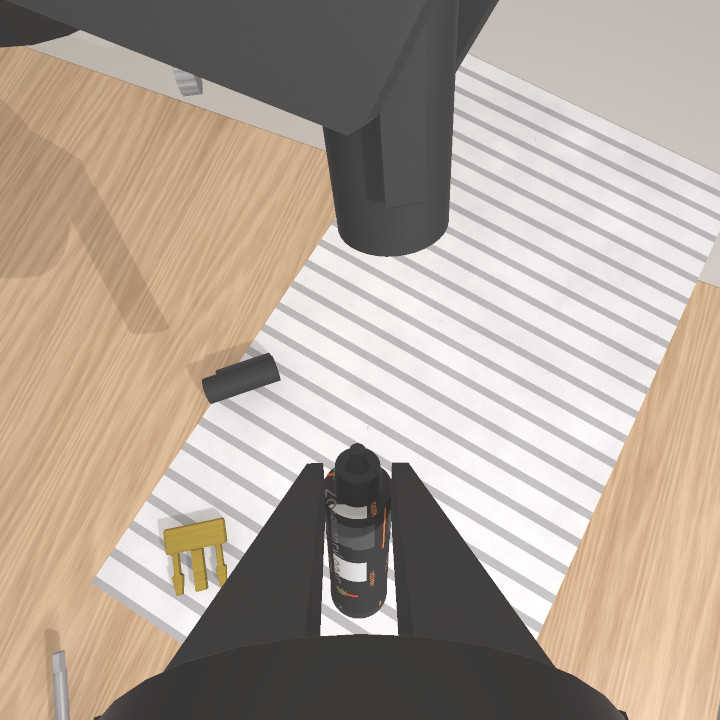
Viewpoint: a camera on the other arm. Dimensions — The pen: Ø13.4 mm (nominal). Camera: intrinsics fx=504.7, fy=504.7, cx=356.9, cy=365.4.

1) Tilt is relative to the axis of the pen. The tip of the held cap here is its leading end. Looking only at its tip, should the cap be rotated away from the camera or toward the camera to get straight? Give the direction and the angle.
Toward the camera, 9°
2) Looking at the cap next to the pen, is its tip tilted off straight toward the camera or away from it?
Its tip is tilted off away from the camera.
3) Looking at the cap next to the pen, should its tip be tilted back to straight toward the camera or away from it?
Its tip should be tilted back toward the camera.
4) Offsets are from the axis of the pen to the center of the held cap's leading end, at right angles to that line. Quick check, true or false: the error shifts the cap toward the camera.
True
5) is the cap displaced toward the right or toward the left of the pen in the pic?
toward the right
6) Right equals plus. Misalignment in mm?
6.3 mm
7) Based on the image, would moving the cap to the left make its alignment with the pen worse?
No
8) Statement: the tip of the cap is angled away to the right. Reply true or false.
true
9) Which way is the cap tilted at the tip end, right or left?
Right
